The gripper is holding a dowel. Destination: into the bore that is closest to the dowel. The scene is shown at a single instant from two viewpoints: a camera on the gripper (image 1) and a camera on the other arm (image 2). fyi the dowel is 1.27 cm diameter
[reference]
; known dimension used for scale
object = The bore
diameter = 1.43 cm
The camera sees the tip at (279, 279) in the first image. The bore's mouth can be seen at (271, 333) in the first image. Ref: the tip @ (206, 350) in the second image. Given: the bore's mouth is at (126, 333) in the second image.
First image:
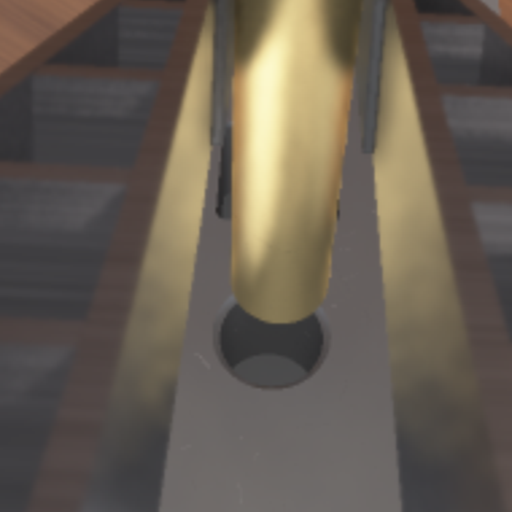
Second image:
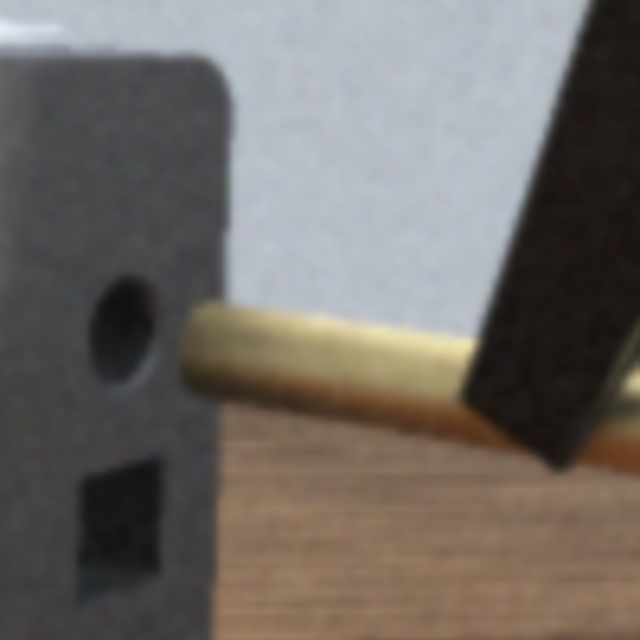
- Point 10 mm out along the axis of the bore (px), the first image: (273, 296)
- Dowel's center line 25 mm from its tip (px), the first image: (287, 164)
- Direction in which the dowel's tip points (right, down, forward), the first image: [-0.03, 0.70, 0.72]
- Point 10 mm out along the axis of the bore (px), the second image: (187, 343)
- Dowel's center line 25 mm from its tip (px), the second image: (370, 376)
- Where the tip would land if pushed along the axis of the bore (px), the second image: (123, 337)
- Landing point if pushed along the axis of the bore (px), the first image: (276, 331)
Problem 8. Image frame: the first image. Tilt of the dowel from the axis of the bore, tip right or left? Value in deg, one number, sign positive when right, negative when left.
-0.3
